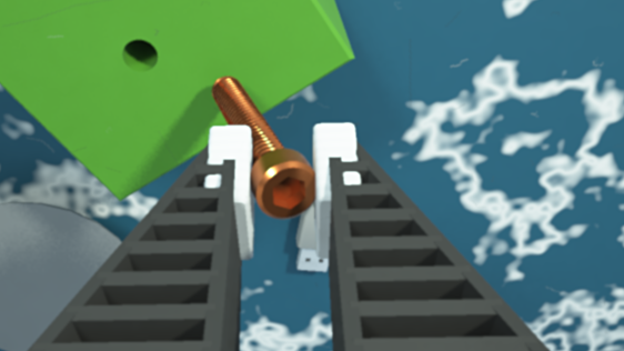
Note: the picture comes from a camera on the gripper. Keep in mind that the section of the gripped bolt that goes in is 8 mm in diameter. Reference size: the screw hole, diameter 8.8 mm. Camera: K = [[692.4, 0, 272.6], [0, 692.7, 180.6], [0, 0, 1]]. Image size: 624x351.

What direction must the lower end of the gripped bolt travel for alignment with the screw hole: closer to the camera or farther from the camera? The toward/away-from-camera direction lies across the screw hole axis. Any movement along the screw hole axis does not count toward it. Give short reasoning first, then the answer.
Tip at [226, 89], screw hole at [140, 55]
Gap along the axis ≈ 4.6 mm
Pushed straight in, it lands at [226, 81]
Its miss has a component of 14.4 px farther from the camera
Scale that way ≈ 3.56 px/mm
Offset = 14.4 / 3.56 = 4.0 mm
Answer: closer
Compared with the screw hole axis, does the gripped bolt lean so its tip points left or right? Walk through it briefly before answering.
Tip at [226, 89]
50 mm back along its center line: [282, 182]
If it were straight, that would be at [226, 210]
The difference has a component of 50.9 px right
At about 5.13 px/mm, that's 50.9 / 5.13 = 9.9 mm
Its tail end leans asin(9.9 / 50) = 11° that way, so its tip points left
Answer: left
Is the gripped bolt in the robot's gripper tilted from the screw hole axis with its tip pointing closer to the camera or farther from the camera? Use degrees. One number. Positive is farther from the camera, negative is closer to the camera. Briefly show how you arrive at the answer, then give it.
Tip at [226, 89]
50 mm back along its center line: [282, 182]
If it were straight, that would be at [226, 210]
The difference has a component of 29.7 px closer to the camera
At about 4.2 px/mm, that's 29.7 / 4.2 = 7.1 mm
Its tail end leans asin(7.1 / 50) = 8° that way, so its tip points farther from the camera
Answer: 8
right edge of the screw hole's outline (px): [157, 58]
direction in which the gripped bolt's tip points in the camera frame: [-0.27, -0.47, 0.84]
